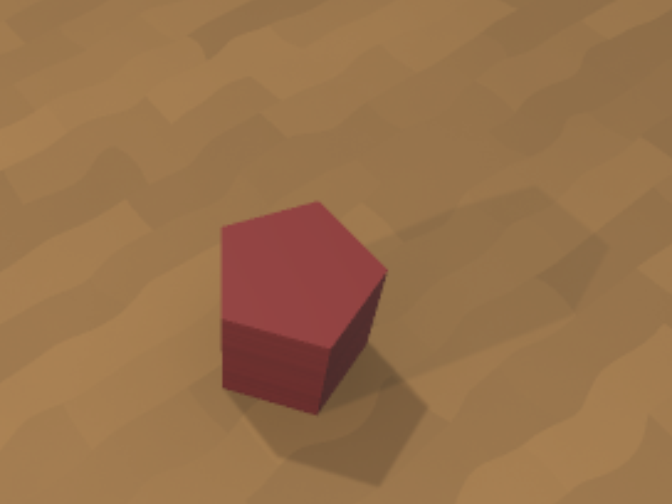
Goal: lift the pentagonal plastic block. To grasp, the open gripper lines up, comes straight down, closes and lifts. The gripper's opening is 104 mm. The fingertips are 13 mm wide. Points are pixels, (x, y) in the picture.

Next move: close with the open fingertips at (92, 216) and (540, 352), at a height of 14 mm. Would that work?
Yes
